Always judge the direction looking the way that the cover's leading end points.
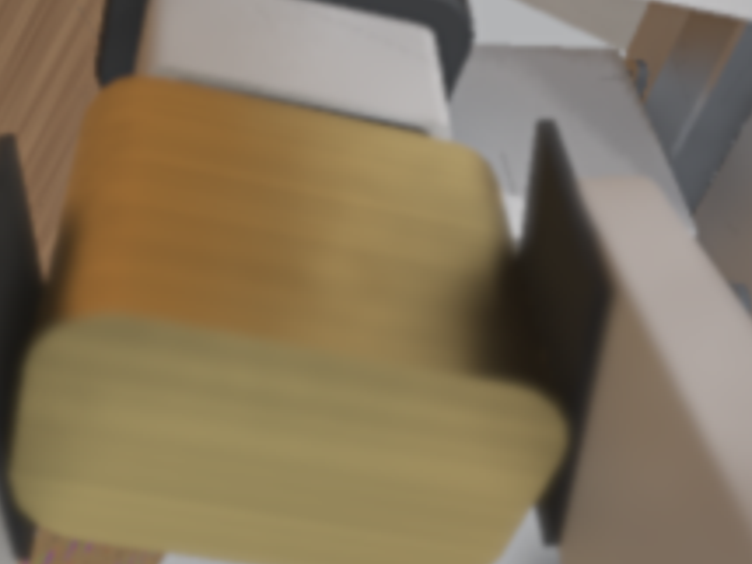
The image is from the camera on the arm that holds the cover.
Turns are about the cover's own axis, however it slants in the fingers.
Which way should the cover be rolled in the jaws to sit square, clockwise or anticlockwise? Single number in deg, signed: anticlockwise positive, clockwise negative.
16

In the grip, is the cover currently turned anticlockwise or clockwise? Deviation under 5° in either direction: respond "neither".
clockwise

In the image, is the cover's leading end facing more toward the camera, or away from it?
away
